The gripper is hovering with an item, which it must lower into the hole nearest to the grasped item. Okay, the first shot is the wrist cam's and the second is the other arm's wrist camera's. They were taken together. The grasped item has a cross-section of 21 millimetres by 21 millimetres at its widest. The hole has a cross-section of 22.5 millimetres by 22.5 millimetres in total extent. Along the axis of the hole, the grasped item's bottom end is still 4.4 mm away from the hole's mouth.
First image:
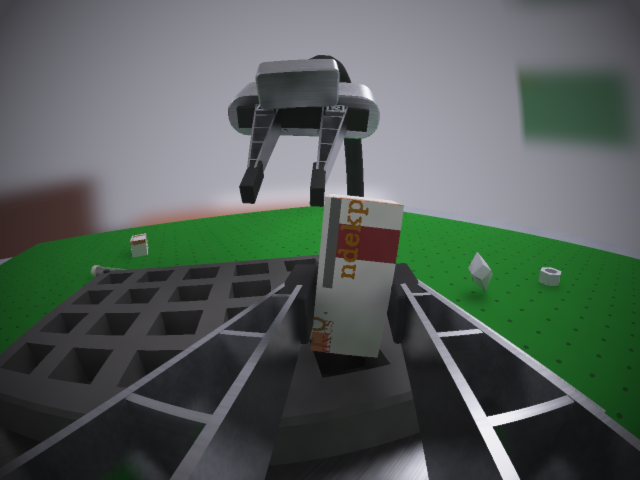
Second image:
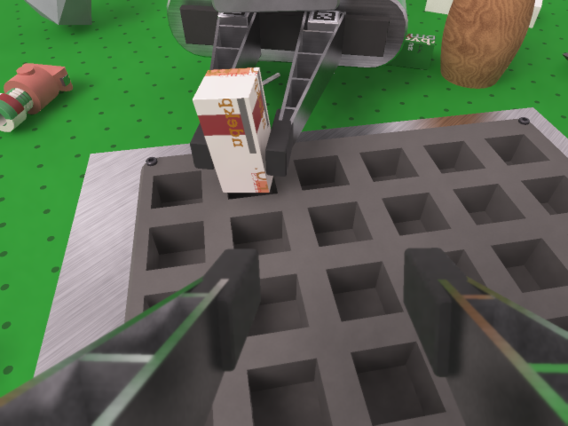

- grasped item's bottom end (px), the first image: (344, 337)
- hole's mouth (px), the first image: (347, 351)
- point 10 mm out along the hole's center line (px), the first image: (347, 327)
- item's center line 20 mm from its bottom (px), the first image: (352, 284)
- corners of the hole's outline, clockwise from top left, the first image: (309, 339), (366, 330), (390, 364), (322, 377)
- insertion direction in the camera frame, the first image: [0.03, 0.97, 0.23]
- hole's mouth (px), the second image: (250, 180)
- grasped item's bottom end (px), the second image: (250, 176)
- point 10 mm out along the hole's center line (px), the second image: (248, 163)
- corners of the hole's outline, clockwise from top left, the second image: (224, 167), (270, 162), (277, 193), (228, 199)
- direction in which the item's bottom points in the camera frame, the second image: [0.13, 0.68, 0.72]
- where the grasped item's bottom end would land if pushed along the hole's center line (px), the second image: (251, 183)
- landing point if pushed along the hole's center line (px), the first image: (344, 347)
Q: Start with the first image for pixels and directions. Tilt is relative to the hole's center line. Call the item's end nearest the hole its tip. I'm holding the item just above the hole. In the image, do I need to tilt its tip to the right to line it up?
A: Yes
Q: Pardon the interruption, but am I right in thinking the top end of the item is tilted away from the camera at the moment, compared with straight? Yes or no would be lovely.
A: Yes
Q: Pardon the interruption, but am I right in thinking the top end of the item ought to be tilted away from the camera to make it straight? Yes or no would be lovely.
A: No
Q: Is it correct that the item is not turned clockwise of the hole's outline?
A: No
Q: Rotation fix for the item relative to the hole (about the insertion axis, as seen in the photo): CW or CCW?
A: CCW
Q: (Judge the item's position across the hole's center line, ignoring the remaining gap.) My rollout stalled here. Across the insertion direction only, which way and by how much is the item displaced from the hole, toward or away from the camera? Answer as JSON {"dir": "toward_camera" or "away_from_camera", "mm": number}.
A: {"dir": "away_from_camera", "mm": 2.4}
